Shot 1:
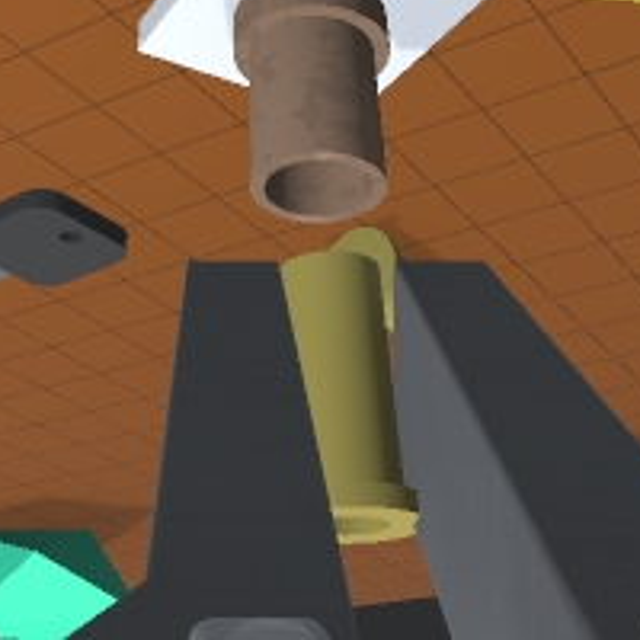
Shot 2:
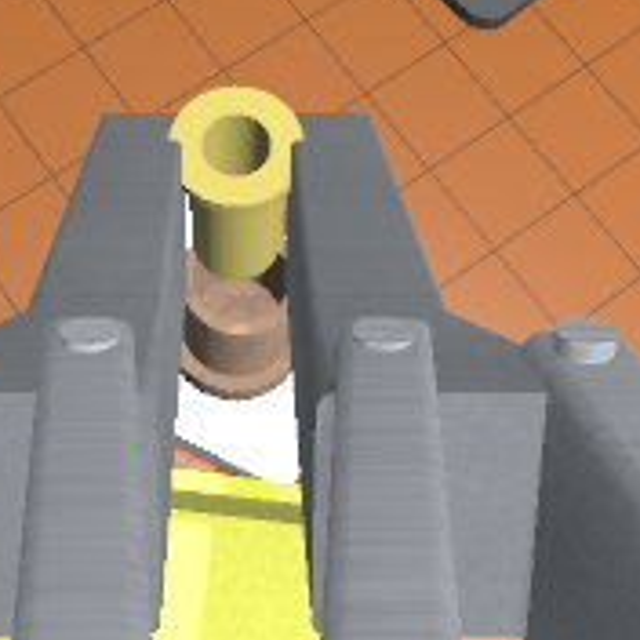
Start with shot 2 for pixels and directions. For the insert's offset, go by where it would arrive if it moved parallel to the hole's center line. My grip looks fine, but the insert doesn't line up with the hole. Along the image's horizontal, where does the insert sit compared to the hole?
To the left of it.

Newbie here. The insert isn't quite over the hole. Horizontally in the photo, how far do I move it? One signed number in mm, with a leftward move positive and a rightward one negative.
-1.0 mm

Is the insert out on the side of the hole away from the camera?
Yes

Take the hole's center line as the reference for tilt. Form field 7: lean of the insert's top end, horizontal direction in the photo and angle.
Left, 2°

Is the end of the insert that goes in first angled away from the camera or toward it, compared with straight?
toward

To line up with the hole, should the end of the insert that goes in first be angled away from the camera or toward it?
away

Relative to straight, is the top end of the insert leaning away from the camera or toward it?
It leans 3 degrees away from the camera.
